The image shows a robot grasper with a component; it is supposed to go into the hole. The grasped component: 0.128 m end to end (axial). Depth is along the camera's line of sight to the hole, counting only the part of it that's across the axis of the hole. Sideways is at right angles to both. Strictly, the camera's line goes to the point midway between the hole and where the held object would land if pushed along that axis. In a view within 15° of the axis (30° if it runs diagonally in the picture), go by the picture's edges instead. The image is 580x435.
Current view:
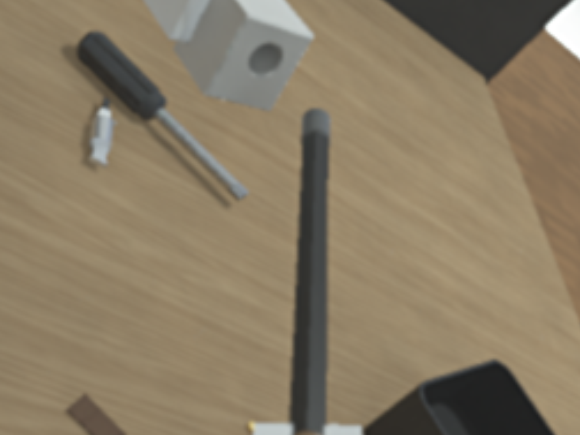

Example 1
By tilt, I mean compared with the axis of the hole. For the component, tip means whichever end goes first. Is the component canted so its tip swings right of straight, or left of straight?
Right
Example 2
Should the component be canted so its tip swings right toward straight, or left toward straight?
Left
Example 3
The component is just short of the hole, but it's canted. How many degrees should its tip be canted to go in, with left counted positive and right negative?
+18°
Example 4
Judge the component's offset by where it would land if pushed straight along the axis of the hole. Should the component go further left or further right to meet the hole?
left
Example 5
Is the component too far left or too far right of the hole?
right
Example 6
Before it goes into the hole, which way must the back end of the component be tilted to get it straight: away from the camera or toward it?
The back end must be tilted 24° away from the camera.
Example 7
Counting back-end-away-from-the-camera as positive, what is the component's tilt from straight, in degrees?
-24 degrees
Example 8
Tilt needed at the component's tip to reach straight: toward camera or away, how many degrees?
Toward, 24°
